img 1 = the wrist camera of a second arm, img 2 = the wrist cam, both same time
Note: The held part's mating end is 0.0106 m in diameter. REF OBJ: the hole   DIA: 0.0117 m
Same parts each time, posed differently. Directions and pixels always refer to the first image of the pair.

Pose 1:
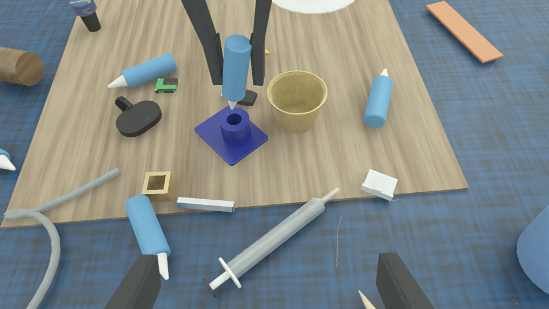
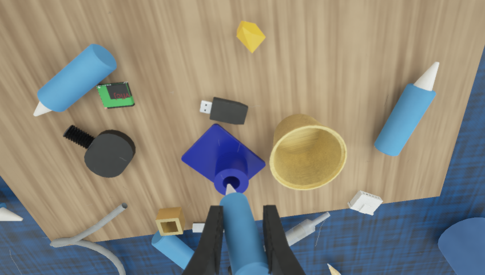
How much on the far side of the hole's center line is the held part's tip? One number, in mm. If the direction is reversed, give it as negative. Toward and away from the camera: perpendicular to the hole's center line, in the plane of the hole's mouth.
4
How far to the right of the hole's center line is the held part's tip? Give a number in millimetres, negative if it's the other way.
0
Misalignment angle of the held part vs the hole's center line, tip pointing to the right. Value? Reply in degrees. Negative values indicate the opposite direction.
-10
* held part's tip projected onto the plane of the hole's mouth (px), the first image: (233,114)
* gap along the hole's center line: 7 mm

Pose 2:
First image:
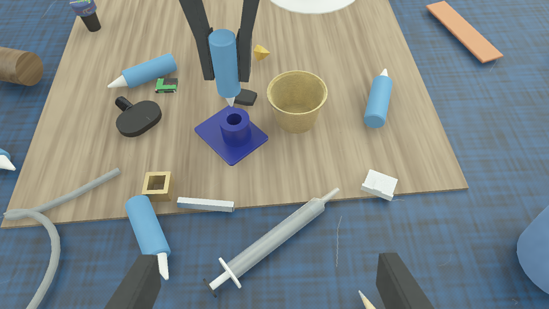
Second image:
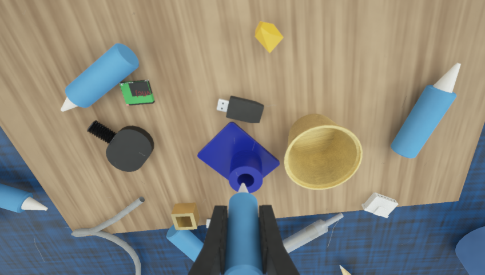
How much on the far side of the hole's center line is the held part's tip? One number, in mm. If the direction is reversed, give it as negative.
5
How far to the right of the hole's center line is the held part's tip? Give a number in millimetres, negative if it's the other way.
0
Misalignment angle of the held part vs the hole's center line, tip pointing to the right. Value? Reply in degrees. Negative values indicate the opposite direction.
-2
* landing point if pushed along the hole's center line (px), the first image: (232,114)
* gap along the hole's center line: 10 mm

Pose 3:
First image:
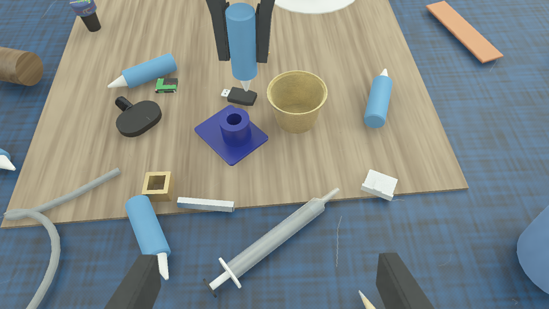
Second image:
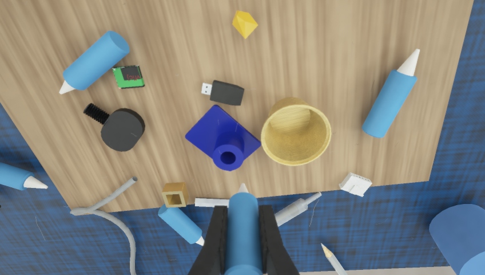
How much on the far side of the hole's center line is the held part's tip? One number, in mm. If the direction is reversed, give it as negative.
-2
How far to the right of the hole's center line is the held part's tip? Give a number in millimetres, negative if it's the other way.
12
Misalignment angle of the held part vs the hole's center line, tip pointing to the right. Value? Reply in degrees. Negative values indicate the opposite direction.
-2
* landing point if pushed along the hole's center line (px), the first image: (250,119)
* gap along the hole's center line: 31 mm

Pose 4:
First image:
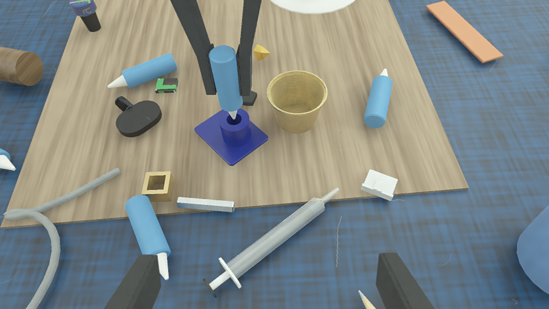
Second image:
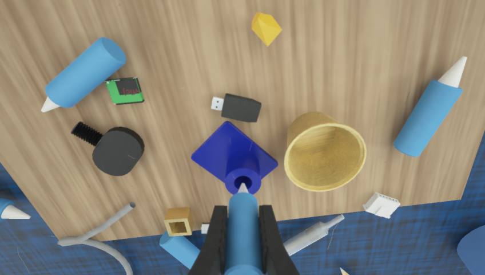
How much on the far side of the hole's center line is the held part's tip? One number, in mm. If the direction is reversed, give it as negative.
0
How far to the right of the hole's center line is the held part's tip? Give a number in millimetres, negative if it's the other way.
0
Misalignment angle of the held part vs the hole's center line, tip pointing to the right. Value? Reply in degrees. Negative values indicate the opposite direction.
0
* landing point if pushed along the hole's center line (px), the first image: (234,119)
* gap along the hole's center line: 1 mm

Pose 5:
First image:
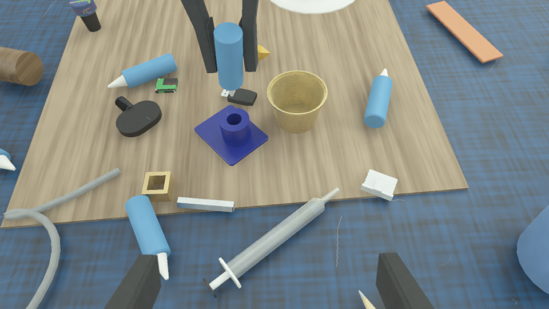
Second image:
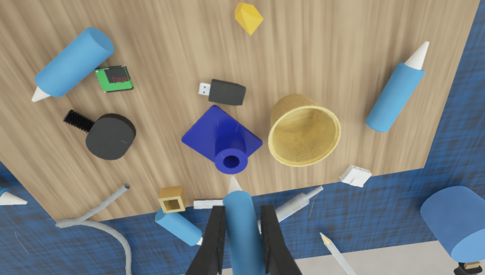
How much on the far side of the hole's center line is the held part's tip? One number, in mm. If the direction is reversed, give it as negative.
5
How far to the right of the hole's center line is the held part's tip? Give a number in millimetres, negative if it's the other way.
1
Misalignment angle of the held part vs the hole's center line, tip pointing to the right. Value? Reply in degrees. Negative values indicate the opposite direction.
-4
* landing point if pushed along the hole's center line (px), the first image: (235,114)
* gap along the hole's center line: 21 mm
